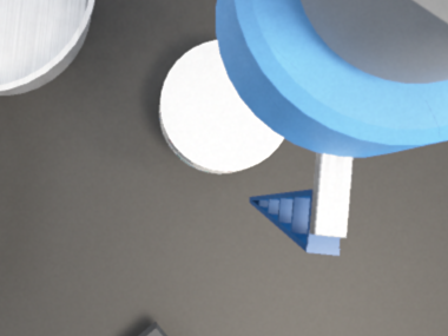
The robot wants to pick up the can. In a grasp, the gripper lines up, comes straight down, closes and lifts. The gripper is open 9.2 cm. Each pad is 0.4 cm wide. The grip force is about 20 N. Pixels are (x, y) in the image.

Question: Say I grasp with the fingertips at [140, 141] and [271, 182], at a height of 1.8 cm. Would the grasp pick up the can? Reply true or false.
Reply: false
